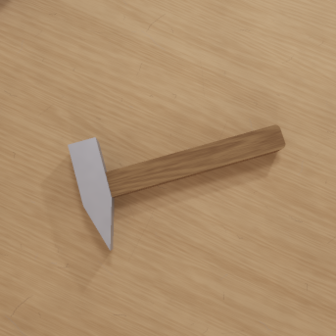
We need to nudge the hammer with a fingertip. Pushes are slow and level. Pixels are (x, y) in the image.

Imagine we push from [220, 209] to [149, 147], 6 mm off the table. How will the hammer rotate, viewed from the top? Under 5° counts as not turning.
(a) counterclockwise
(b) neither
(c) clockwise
a
